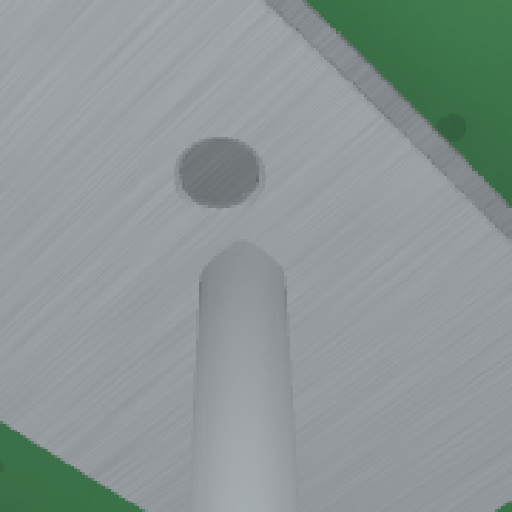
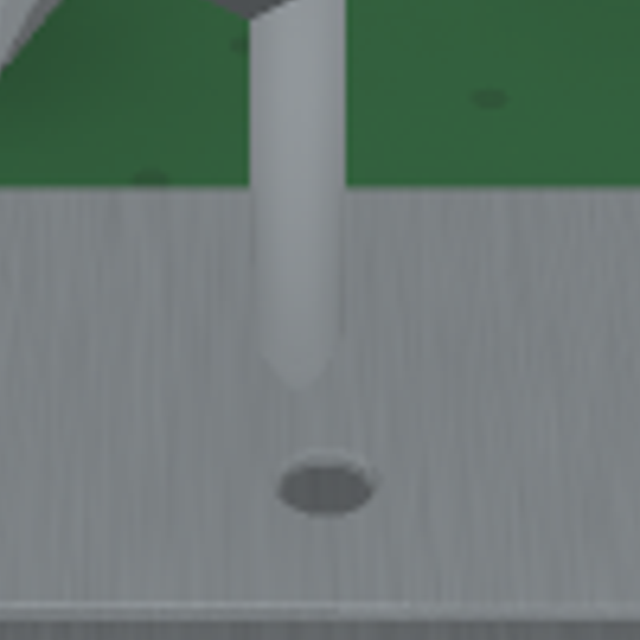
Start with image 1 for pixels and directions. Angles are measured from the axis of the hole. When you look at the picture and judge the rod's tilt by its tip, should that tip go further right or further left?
The tip should go further left.
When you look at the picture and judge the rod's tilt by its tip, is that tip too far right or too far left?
The tip is too far right.
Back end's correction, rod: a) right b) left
a
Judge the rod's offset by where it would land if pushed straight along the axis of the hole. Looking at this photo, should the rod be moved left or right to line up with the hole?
It should be moved left.
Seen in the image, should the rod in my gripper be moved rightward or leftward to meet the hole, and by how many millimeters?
Leftward, 2.0 mm
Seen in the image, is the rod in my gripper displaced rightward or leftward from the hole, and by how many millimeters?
Rightward, 2.0 mm
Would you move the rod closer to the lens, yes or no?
Yes
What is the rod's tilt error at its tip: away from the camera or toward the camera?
The tip is off by 2° toward the camera.
